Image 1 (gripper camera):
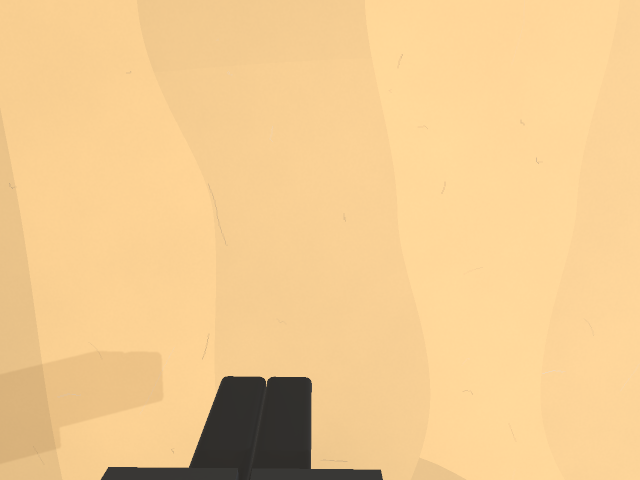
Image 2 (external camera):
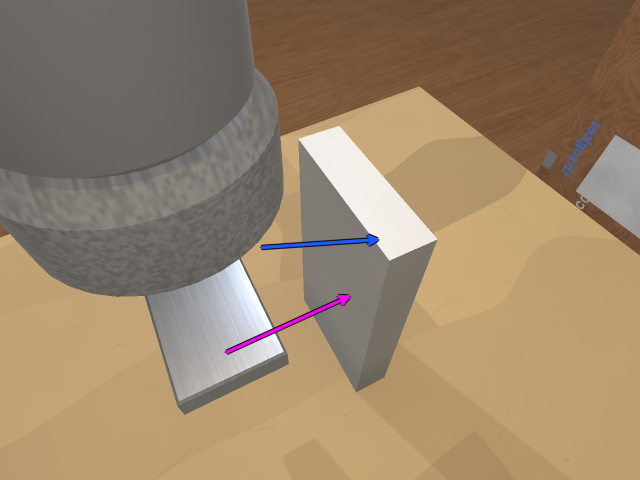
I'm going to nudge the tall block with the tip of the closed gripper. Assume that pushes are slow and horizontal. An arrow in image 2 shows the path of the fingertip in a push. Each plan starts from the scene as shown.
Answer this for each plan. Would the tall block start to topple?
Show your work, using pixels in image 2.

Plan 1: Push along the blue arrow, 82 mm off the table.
Center of mass: (348, 279)
Path: (262, 247) to (376, 239)
The push is 82 mm up, and the edge of the base is 9 mm past the center of mass.
Tipping takes table friction over about 0.1, and most tables have more.
Answer: Yes

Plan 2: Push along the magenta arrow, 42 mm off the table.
Center of mass: (348, 279)
Path: (227, 352) to (347, 297)
The push is 42 mm up, and the edge of the base is 8 mm past the center of mass.
Tipping takes table friction over about 0.2, and most tables have more.
Answer: Yes
